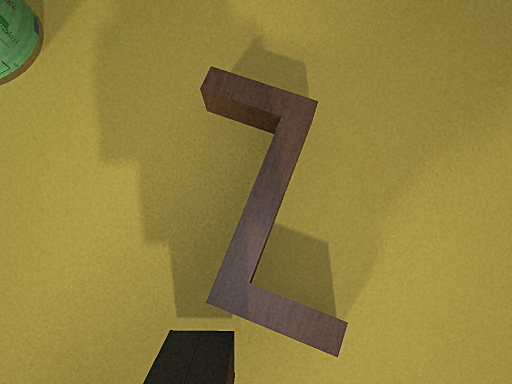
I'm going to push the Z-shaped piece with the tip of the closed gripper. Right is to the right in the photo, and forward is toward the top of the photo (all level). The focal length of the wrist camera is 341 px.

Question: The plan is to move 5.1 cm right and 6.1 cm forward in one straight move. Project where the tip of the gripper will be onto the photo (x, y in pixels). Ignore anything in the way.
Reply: [313, 215]

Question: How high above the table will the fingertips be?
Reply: 1.9 cm

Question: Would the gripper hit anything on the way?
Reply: Yes
